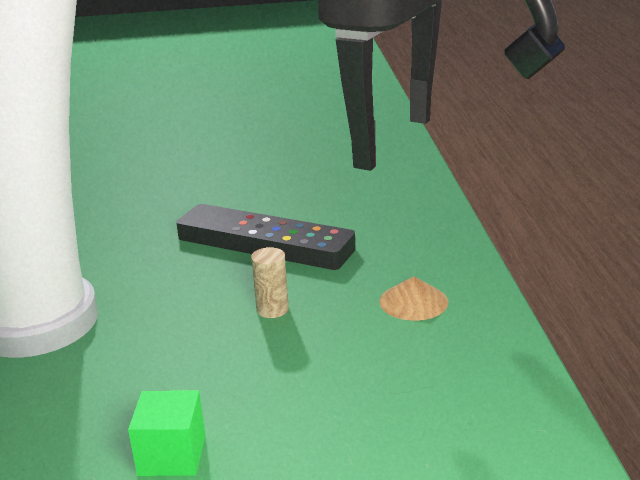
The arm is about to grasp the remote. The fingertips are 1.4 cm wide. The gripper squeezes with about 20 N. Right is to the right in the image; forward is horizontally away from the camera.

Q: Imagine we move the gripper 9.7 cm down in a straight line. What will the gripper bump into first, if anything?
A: Nothing
